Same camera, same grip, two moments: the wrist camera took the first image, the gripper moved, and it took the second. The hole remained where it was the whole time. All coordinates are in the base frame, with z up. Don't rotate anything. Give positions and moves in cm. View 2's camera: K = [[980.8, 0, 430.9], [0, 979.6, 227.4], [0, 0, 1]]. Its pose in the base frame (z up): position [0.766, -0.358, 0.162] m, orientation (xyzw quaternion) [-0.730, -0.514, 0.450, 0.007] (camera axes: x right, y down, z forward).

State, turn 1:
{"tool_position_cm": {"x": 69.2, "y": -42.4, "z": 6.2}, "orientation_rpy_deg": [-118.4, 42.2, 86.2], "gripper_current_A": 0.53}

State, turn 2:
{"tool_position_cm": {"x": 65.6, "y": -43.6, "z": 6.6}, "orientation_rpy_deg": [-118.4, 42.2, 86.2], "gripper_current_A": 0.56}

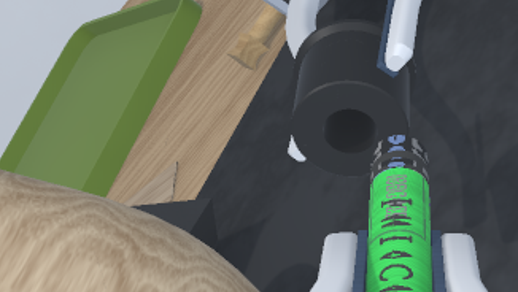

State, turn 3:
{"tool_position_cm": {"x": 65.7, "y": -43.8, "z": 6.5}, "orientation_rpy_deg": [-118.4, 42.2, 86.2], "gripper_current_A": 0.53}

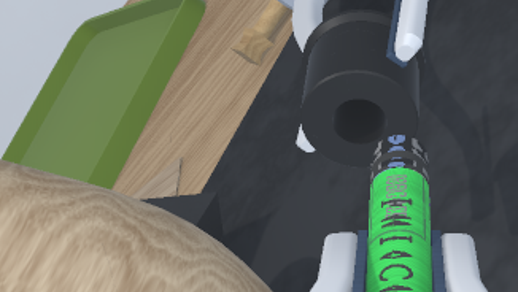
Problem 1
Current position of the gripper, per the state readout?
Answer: {"x": 65.7, "y": -43.8, "z": 6.5}
